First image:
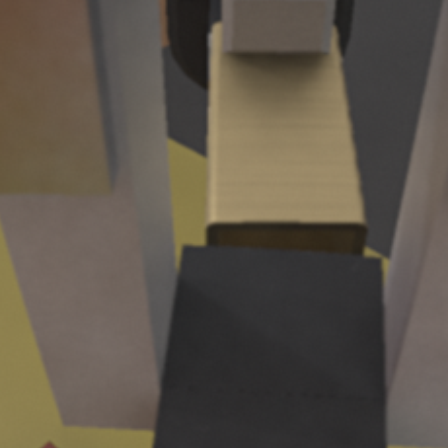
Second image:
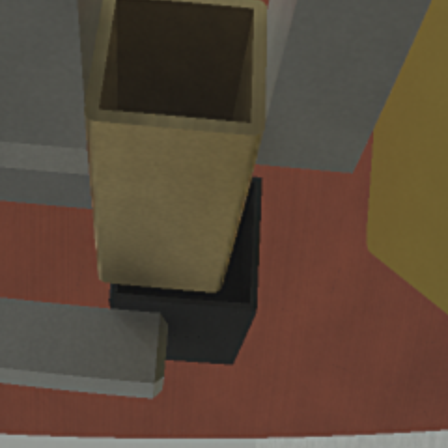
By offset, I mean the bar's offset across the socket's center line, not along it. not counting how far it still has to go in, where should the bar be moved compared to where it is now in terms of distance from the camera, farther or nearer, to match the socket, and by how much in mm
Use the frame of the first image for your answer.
farther, 4.0 mm

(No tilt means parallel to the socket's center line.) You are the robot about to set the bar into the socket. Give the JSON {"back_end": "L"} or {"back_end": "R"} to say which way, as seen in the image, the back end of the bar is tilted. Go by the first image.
{"back_end": "L"}

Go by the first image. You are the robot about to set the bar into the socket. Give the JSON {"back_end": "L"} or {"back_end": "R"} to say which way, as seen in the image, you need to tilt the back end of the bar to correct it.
{"back_end": "R"}

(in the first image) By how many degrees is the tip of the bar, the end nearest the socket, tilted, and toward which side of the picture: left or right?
5° to the right
